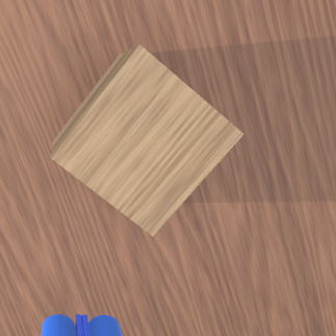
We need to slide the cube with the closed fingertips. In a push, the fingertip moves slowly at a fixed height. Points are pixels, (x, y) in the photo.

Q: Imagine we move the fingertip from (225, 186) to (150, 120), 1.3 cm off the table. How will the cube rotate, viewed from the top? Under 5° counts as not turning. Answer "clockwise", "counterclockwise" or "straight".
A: counterclockwise
